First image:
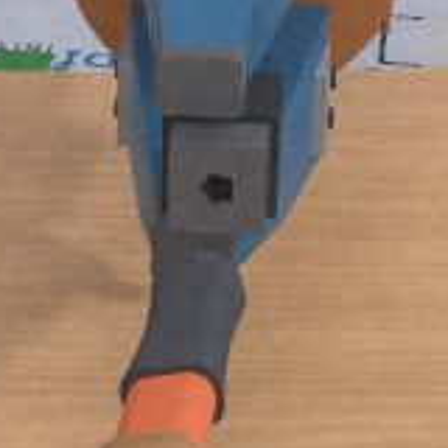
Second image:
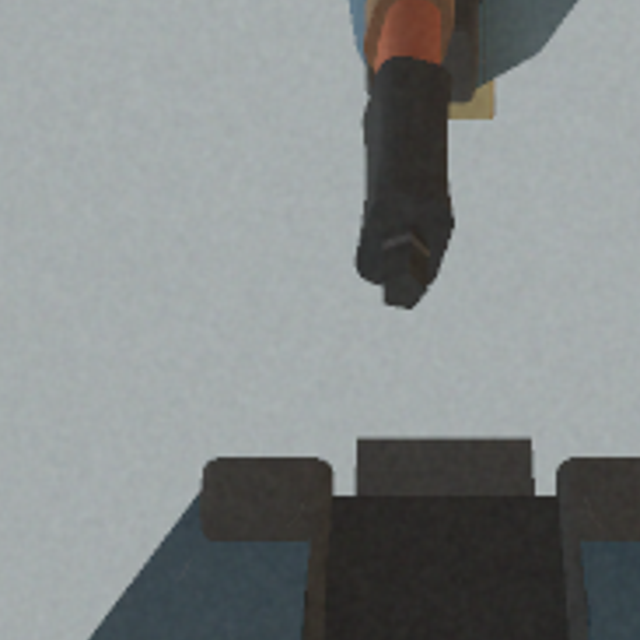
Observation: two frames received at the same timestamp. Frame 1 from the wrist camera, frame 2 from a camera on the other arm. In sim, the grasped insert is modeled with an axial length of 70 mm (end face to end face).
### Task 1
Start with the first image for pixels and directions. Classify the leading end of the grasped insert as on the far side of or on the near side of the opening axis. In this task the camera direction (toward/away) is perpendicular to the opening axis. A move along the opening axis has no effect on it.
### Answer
Near side
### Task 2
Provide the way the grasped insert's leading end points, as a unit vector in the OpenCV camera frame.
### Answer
[0.15, -0.37, 0.92]
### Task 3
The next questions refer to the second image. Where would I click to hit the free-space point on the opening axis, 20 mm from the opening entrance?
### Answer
(443, 344)
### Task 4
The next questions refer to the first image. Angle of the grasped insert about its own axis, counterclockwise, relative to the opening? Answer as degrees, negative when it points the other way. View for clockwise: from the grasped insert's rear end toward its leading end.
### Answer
15
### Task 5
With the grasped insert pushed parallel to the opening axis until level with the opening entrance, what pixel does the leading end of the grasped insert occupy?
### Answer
(219, 166)
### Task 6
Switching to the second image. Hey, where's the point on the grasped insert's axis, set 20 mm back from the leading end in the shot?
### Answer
(406, 158)
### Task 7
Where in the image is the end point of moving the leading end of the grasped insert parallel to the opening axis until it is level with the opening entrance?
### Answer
(398, 507)
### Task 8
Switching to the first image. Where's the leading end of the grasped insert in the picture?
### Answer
(206, 264)
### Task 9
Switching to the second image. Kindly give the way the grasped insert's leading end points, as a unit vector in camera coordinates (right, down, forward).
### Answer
[0.00, 0.54, -0.84]
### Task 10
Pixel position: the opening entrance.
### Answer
(444, 505)
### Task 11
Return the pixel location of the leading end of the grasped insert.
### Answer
(403, 292)
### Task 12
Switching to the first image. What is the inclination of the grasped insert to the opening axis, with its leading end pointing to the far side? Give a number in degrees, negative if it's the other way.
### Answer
0
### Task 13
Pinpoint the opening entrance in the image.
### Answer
(216, 189)
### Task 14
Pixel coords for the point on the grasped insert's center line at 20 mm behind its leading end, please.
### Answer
(184, 351)
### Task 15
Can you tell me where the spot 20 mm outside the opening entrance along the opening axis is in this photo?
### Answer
(207, 259)
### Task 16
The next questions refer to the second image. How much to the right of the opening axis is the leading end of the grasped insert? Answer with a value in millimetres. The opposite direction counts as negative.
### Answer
-3.4
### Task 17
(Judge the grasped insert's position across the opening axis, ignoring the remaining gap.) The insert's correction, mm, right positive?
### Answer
3.4 mm
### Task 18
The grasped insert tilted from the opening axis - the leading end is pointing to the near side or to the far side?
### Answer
Far side
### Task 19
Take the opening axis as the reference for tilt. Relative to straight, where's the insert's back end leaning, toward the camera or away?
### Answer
It's leaning toward the camera.
